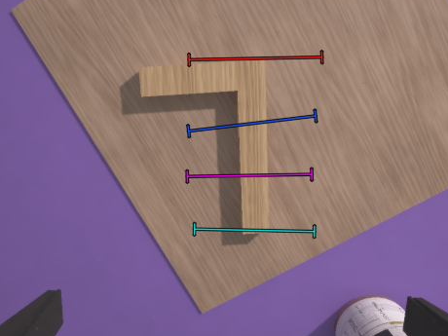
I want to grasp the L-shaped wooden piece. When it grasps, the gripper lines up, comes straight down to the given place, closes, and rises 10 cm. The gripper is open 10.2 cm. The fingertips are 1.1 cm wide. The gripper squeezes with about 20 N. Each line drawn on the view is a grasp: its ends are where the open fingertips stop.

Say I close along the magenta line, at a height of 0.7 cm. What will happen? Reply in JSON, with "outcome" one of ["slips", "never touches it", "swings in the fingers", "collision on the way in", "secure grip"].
{"outcome": "secure grip"}
